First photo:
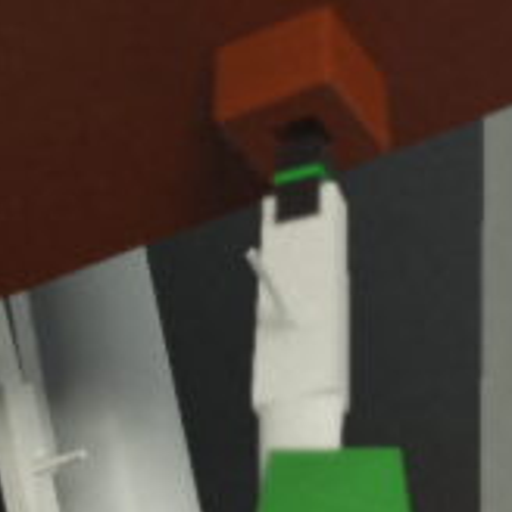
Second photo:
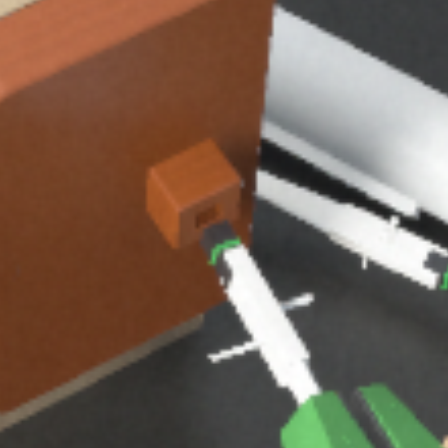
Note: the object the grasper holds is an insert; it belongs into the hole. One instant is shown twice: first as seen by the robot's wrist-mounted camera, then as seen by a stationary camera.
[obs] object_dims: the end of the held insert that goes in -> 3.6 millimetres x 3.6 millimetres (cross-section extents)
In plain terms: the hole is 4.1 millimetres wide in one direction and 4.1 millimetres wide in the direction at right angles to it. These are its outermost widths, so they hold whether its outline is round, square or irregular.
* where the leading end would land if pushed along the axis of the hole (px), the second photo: (202, 215)
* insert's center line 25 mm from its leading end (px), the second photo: (300, 379)
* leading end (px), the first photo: (306, 154)
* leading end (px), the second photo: (213, 231)
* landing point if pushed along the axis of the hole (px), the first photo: (306, 126)

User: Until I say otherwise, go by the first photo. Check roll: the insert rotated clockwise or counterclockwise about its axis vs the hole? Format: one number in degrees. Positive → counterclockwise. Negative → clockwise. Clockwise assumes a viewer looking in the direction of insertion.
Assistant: -9

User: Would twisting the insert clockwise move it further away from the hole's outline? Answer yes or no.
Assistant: Yes
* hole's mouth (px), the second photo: (208, 215)

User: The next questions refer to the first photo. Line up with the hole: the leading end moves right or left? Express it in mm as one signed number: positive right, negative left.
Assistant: -0.3
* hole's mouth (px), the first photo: (302, 138)
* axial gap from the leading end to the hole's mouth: 2.8 mm
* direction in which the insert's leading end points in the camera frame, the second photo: [-0.46, -0.67, 0.59]

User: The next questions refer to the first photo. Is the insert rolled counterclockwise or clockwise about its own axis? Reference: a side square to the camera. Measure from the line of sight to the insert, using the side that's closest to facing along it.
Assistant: counterclockwise

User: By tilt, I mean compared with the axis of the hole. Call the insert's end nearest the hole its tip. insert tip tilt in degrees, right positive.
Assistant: 2

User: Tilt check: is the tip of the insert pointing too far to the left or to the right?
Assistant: right
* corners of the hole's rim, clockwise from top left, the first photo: (267, 132), (312, 114), (337, 144), (292, 161)
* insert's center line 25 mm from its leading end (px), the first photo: (300, 425)

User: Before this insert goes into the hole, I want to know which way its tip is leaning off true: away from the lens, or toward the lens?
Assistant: Away from the lens

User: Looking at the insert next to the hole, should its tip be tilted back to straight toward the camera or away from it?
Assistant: Its tip should be tilted back toward the camera.
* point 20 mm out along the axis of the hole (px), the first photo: (307, 351)

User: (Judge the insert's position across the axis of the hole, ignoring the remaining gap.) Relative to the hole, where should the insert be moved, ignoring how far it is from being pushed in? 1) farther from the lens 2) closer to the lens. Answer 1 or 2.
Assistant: 1

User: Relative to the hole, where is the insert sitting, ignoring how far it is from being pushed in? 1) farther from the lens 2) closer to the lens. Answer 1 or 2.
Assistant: 2
